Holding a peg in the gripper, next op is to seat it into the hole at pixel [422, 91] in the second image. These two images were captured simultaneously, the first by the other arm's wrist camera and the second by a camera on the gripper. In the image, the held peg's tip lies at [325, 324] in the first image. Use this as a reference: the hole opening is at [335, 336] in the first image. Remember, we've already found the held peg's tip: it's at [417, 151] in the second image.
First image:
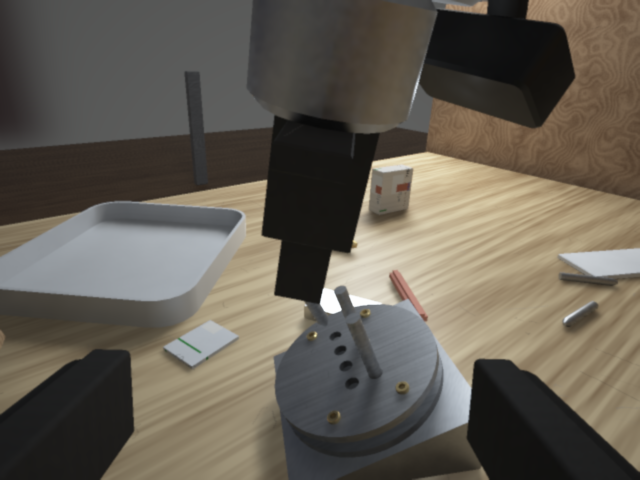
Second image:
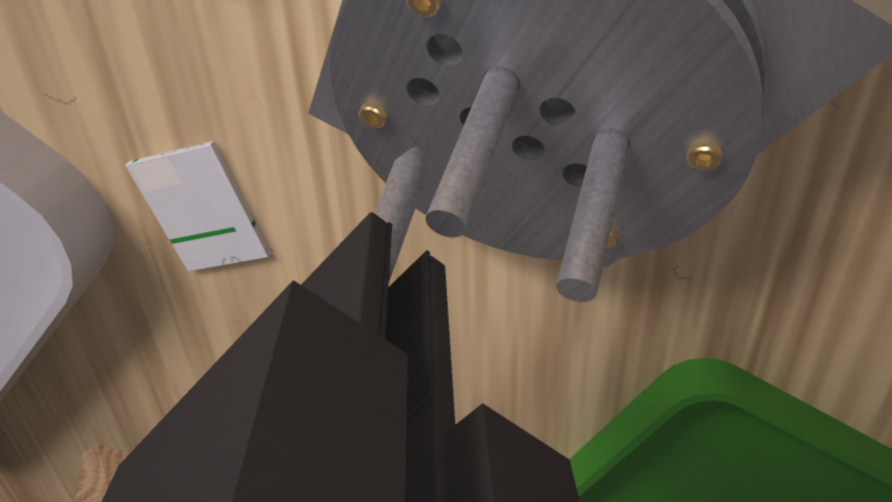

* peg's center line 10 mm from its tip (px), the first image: [316, 309]
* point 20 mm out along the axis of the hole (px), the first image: [320, 304]
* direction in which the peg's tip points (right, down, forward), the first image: [0.41, 0.76, 0.50]
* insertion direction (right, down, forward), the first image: [0.35, 0.83, 0.44]
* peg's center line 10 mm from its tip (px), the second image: [398, 200]
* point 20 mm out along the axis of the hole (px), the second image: [381, 176]
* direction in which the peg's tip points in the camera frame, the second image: [0.27, -0.84, 0.46]
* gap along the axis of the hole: 11.0 mm
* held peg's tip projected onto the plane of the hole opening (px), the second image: [437, 107]
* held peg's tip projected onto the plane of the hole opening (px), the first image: [333, 342]
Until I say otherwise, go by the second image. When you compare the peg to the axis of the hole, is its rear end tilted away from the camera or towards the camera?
away
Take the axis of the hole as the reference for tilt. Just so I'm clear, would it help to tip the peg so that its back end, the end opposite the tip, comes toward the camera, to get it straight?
Yes
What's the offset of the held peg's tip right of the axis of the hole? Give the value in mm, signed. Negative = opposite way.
3.4
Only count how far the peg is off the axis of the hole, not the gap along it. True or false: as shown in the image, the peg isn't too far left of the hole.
True
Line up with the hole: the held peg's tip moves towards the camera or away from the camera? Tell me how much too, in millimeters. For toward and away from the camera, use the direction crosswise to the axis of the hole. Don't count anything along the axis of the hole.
towards, 1.7 mm
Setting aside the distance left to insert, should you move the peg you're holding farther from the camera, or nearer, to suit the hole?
Nearer
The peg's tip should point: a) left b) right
b
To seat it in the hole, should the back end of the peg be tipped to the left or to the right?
left
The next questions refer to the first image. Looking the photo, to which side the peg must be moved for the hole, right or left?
Right
